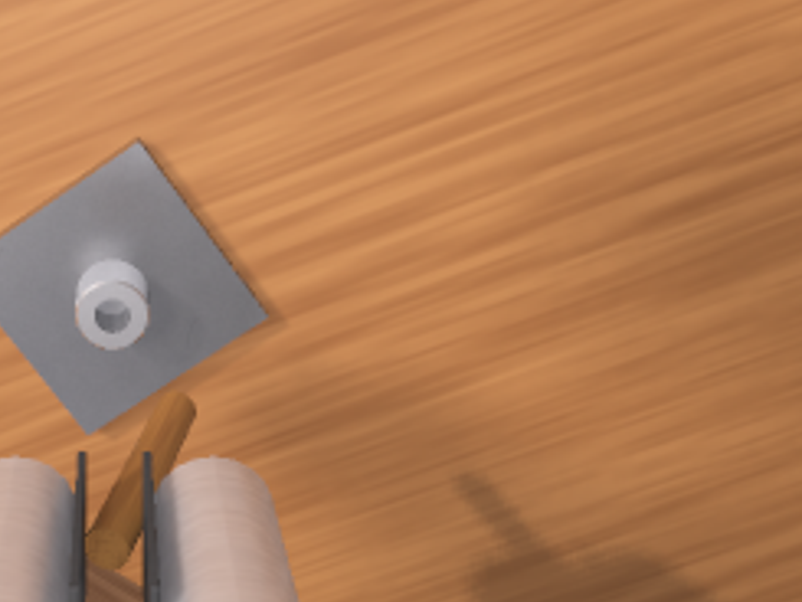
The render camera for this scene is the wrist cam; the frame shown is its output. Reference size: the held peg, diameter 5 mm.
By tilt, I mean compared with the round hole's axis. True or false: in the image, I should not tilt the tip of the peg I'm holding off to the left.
False
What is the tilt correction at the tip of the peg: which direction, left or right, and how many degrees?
Left, 17°
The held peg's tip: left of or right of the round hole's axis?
right
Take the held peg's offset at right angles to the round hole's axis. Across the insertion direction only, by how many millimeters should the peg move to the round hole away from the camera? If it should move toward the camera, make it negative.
+3 mm
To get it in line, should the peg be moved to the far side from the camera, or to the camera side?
To the far side from the camera, 3 mm.
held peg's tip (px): (177, 409)
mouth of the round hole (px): (112, 316)
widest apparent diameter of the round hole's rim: 37 px
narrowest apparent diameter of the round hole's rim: 34 px
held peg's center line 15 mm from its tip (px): (144, 474)
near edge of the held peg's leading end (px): (176, 391)
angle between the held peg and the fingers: 18°
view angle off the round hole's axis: 22°
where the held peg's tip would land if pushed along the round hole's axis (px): (164, 297)
